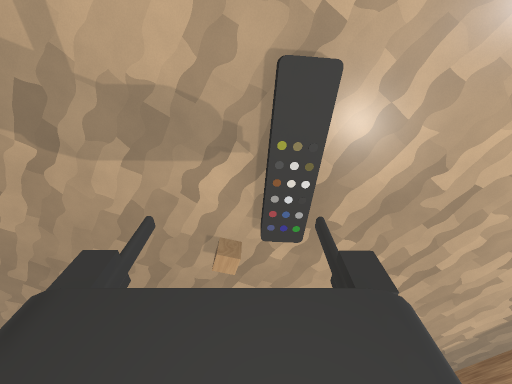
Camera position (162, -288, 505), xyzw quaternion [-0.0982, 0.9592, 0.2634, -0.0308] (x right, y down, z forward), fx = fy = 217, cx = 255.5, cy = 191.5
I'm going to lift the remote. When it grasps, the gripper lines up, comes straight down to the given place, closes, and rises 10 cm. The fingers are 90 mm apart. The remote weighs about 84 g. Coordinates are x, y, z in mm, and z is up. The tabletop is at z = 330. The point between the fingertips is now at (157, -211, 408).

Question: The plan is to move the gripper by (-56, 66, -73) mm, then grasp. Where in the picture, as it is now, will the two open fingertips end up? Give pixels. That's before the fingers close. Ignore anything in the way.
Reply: (240, 234) and (327, 234)

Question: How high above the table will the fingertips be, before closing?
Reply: 5 mm

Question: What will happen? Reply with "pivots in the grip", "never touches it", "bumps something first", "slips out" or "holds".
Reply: slips out

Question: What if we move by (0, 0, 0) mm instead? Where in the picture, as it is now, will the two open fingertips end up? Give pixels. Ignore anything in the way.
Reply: (155, 220) and (315, 221)

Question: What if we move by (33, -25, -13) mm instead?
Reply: (100, 160) and (267, 161)
